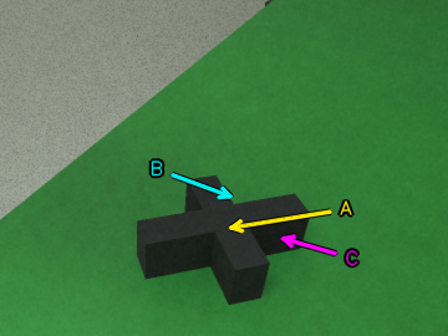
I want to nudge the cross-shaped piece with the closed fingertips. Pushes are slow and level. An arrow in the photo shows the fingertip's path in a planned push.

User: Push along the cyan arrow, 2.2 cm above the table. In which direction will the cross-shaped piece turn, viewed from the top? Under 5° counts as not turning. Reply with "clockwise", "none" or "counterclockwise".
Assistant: clockwise
